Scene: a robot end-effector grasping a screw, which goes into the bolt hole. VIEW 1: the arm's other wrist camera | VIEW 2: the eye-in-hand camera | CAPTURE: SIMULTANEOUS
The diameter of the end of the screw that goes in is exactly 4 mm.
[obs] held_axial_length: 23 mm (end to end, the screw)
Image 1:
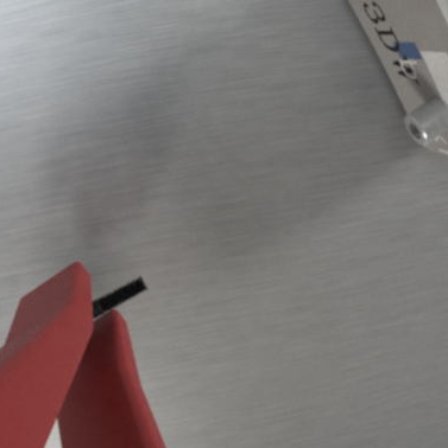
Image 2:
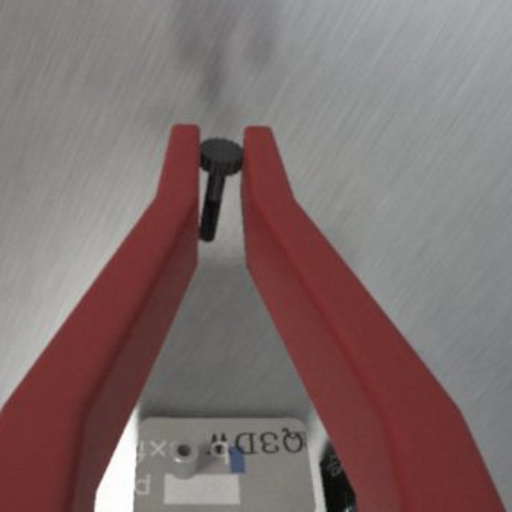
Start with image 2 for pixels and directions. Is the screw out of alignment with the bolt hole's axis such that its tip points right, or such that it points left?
Left

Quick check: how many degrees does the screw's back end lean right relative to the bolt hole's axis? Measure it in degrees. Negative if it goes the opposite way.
+6.1

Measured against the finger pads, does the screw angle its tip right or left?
Left

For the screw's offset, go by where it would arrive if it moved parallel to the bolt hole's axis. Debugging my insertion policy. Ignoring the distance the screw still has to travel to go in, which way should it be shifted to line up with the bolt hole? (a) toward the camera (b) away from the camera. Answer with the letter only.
a

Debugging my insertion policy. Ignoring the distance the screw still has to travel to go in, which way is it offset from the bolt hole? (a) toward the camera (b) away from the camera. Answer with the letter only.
b

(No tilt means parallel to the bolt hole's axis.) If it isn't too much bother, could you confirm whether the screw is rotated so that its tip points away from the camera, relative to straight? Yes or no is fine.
Yes

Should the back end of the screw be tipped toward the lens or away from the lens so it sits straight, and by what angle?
Away from the lens, 1.9°
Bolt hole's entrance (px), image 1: [414, 131]
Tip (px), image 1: [144, 282]
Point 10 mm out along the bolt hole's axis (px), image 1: [382, 153]
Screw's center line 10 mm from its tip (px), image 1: [106, 302]
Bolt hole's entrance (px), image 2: [184, 450]
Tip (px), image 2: [206, 237]
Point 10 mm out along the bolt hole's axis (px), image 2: [184, 429]
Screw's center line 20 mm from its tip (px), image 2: [219, 162]
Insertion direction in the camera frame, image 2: [-0.01, 0.86, 0.51]
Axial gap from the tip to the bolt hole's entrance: 73 mm
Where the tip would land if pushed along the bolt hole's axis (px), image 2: [197, 435]
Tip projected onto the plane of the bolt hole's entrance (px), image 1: [396, 114]

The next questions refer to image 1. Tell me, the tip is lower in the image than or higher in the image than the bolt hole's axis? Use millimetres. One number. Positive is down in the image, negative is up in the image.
-6

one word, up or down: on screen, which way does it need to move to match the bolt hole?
down
